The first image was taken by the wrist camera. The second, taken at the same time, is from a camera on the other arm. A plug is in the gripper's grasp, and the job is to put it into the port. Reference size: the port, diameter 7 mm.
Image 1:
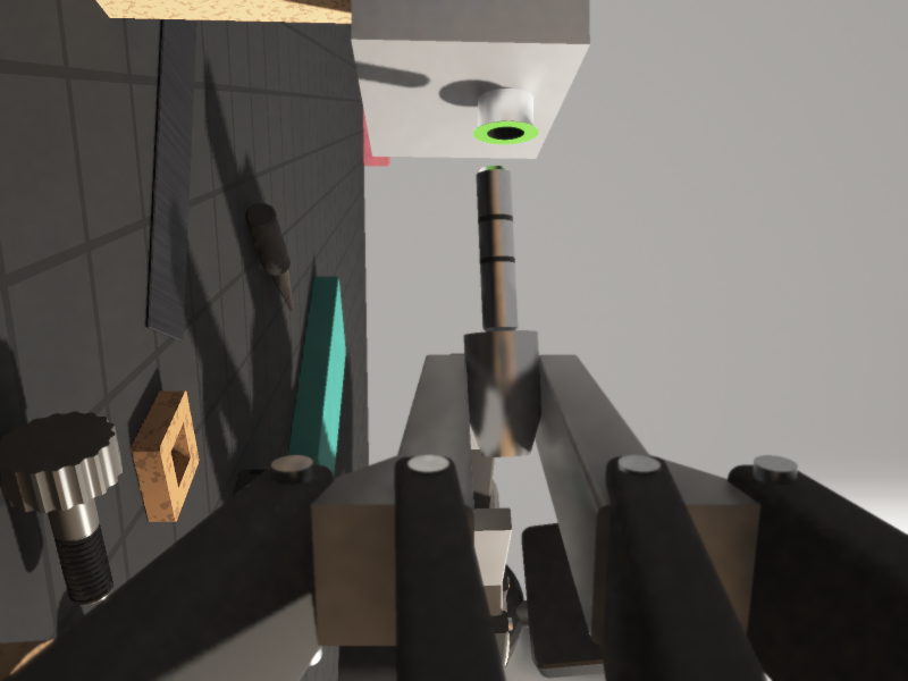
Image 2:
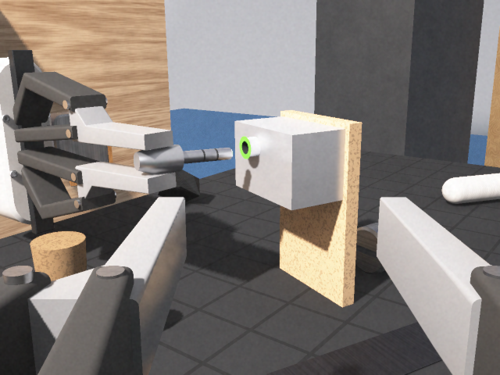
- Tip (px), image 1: (493, 169)
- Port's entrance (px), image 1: (505, 133)
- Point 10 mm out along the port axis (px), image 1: (506, 185)
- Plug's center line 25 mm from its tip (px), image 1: (499, 305)
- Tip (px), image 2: (230, 153)
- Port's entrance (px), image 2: (245, 147)
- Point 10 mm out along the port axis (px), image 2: (228, 149)
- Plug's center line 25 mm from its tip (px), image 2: (187, 157)
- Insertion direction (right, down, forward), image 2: [0.86, -0.15, 0.49]
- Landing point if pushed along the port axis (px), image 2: (243, 151)
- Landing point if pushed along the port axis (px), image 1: (493, 128)

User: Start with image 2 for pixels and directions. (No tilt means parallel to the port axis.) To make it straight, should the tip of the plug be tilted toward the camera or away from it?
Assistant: The tip should be tilted 2° toward the camera.

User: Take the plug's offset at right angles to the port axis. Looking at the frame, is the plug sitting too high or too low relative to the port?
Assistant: Too low

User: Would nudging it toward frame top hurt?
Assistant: No

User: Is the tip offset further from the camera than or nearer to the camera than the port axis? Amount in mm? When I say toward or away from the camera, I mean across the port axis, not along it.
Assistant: 2.7 mm further

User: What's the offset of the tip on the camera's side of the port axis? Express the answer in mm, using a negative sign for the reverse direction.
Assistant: -2.7

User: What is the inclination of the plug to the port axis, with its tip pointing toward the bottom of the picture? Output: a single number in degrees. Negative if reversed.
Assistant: 2

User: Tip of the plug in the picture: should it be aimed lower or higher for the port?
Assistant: higher
